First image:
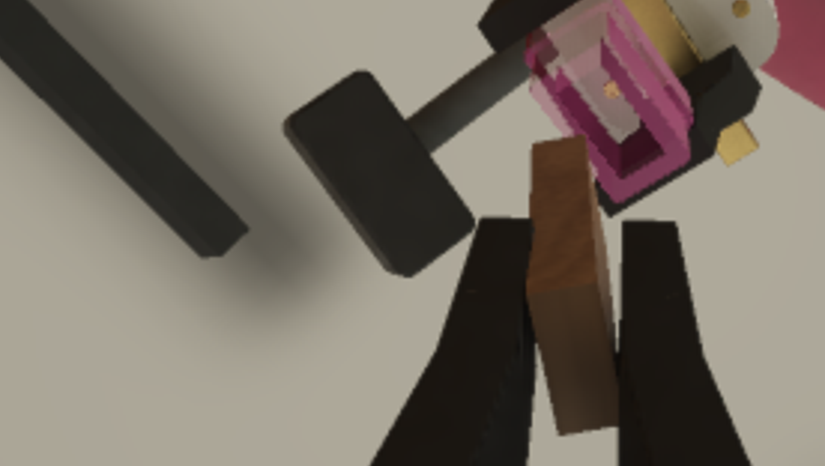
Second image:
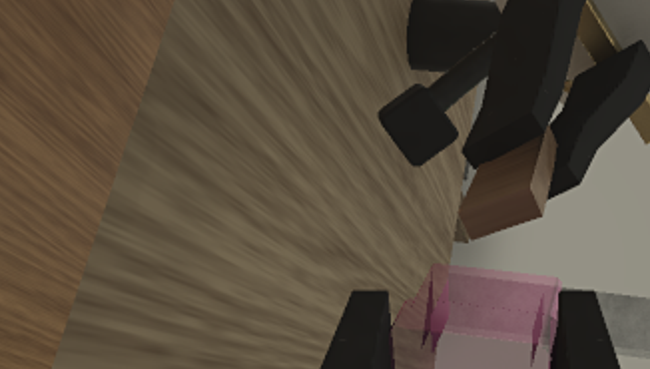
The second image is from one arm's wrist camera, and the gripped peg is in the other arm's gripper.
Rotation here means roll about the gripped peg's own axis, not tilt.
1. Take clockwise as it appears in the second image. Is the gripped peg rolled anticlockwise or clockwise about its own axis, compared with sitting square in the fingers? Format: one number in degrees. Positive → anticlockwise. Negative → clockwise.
-10.9

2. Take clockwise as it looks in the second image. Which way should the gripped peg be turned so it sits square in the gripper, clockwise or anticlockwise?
anticlockwise

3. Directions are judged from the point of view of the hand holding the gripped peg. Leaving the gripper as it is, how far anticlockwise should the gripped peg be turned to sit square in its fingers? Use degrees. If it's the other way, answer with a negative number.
-10.9

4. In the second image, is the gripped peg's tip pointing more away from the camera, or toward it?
toward
